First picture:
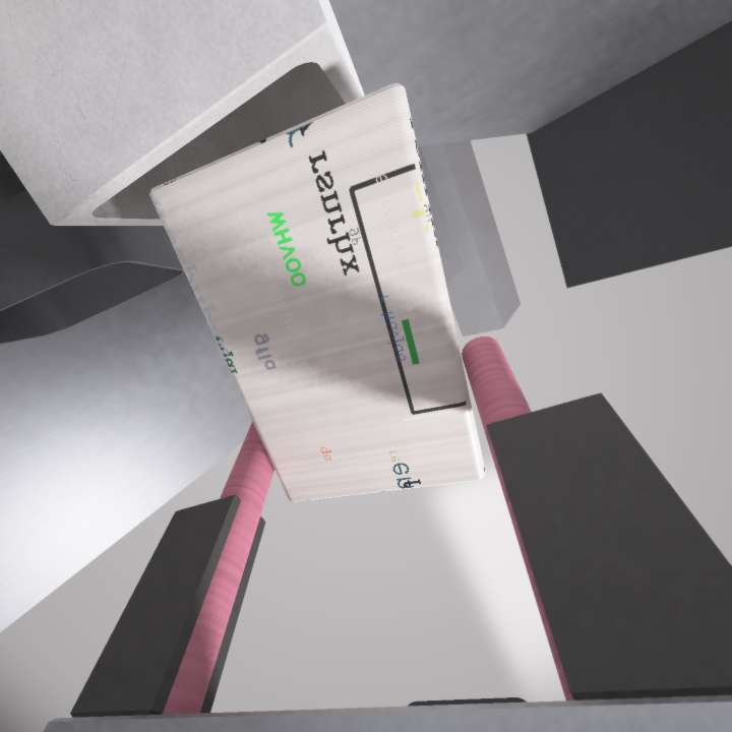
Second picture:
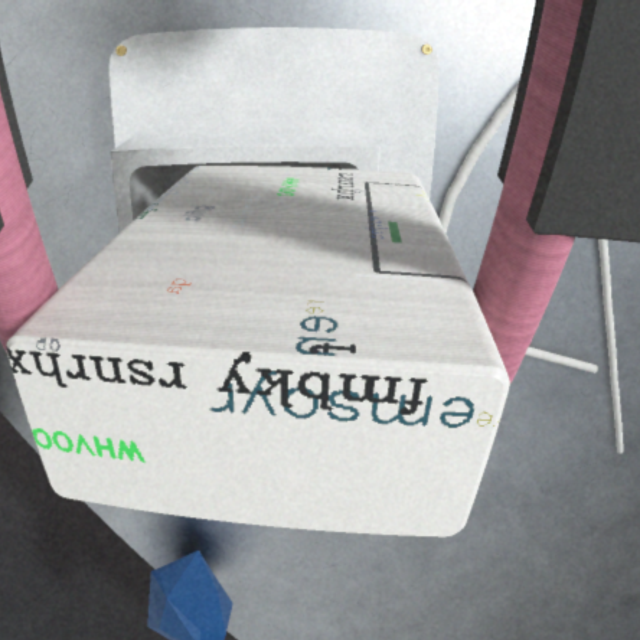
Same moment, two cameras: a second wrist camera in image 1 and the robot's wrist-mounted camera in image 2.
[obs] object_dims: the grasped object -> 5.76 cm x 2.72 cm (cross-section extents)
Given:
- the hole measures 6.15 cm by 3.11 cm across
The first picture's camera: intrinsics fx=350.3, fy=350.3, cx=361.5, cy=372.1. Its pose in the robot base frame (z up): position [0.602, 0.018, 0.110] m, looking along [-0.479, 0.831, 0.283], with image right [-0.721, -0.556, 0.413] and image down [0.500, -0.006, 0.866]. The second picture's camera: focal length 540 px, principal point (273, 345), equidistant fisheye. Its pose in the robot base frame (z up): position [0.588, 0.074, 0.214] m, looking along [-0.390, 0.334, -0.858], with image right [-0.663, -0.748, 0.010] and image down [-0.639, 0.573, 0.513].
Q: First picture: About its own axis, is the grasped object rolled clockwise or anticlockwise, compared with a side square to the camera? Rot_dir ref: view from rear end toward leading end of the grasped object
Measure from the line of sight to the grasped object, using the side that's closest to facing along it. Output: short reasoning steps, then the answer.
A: Across its leading end, its midline runs from (184, 194) to (403, 103)
Square to the camera, that would run from (166, 189) to (400, 116)
So it's rolled about 17° anticlockwise
=> Anticlockwise

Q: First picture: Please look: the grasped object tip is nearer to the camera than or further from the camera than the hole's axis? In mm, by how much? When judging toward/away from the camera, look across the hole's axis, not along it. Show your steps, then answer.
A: The first picture: leading end at (284, 153), hole at (223, 160)
The second picture: leading end at (303, 218), hole at (245, 218)
Let g be the gap along the axis, d the offset away from the first picture's camera, and s the offset to the right in the first picture
s ≈ 13.5 mm
In the first picture it looks 3.3 mm out along the axis: 0.94 g + 0.33 d - 0.02 s = 3.3
In the second picture it looks -2.1 mm out along the axis: 0.3 g + 0.94 d + 0.18 s = -2.1
Solving: g = 6.2 mm, d = -6.8 mm
=> Nearer, 6.8 mm

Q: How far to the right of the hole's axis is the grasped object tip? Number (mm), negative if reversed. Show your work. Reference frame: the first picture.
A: Leading end at (284, 153), hole at (223, 160)
Gap along the axis ≈ 6.2 mm
Pushed straight in, it lands at (270, 124)
Its miss has a component of 58.0 px to the right
Scale that way ≈ 4.3 px/mm
Offset = 58.0 / 4.3 = 13.5 mm
=> +13.5

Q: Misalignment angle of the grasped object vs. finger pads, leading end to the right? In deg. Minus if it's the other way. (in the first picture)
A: +8

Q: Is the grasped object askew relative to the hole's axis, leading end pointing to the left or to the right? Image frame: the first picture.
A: Right

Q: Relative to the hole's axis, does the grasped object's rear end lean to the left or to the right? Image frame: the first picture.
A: Left

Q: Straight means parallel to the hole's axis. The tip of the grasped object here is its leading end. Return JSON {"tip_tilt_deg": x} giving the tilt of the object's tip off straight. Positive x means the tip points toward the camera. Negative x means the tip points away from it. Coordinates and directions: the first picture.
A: {"tip_tilt_deg": 3}
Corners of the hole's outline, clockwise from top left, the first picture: (83, 217), (312, 54), (349, 108), (173, 219)
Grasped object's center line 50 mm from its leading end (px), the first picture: (349, 353)
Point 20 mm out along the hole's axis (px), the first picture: (264, 240)
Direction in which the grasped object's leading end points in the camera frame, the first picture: [-0.29, -0.90, -0.33]
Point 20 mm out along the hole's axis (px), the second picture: (242, 244)
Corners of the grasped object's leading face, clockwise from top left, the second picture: (194, 168), (416, 176), (407, 270), (199, 259)
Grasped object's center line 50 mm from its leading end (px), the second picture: (279, 306)
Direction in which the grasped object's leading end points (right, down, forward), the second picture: [0.13, -0.52, 0.85]
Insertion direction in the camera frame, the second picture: [-0.01, -0.51, 0.86]
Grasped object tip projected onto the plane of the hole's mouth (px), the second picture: (301, 211)

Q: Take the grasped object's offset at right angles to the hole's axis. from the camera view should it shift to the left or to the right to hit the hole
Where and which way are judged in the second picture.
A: to the left

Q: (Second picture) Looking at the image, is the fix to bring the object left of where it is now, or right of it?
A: The fix is to bring it left.

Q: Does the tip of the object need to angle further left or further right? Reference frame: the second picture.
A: Further left
